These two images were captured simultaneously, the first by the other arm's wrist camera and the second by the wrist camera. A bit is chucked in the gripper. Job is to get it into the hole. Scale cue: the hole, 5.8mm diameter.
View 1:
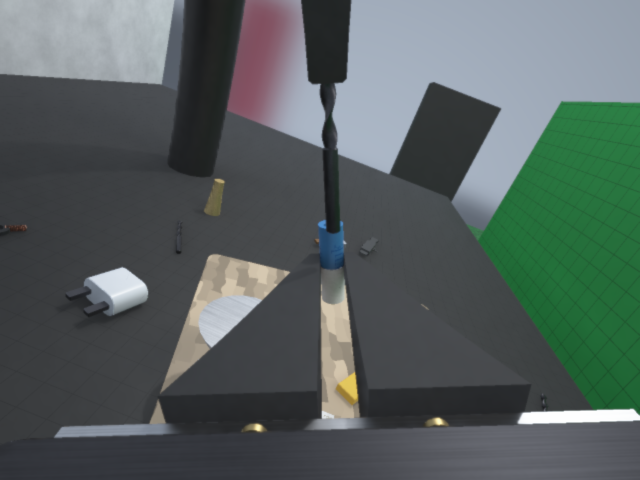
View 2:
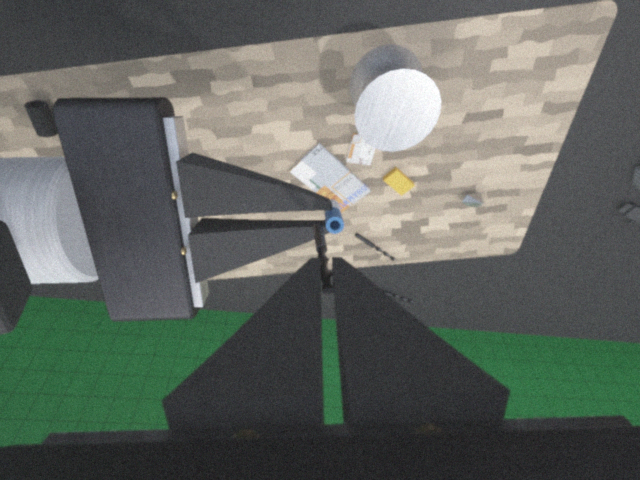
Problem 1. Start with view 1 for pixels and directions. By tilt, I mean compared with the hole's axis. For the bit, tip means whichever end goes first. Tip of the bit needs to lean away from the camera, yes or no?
Yes

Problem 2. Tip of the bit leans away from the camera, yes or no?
No

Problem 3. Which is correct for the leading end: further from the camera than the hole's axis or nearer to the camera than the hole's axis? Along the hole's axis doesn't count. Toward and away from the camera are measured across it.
Nearer

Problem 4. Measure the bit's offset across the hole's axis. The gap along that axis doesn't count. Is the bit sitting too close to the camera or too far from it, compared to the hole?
Too close

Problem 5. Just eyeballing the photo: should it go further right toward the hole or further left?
It should go further left.

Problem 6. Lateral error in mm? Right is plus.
1 mm

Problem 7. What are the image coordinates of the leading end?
x=333, y=231

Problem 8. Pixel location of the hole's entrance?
x=330, y=223

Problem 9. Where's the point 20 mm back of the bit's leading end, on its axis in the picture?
x=331, y=180

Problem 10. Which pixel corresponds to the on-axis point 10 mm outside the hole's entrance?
x=329, y=200

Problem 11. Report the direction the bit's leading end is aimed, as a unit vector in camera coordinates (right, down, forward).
[0.05, 0.92, 0.38]

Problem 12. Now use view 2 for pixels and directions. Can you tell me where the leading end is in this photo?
x=317, y=227

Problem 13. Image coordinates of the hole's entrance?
x=335, y=225

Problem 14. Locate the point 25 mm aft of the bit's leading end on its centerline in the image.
x=320, y=244

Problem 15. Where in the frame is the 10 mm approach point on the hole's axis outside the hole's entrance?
x=336, y=231

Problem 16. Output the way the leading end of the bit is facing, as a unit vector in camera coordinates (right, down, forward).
[-0.07, -0.38, 0.92]

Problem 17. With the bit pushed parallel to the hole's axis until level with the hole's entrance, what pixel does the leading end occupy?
x=317, y=227

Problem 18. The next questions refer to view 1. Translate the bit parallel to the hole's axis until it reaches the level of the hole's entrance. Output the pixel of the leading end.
x=333, y=233
